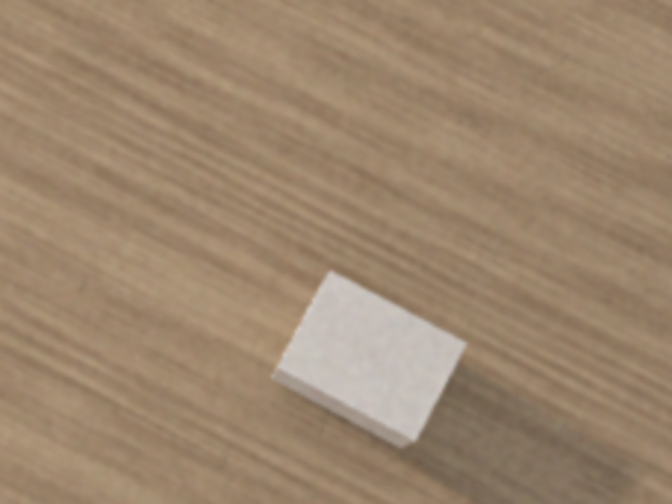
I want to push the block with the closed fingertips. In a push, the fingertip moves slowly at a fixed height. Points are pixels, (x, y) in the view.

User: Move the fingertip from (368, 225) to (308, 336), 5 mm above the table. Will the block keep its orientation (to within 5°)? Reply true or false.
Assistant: false

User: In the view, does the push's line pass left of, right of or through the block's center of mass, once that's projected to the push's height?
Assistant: Left of it

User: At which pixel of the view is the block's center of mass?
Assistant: (366, 361)

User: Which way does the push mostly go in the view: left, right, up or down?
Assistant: down
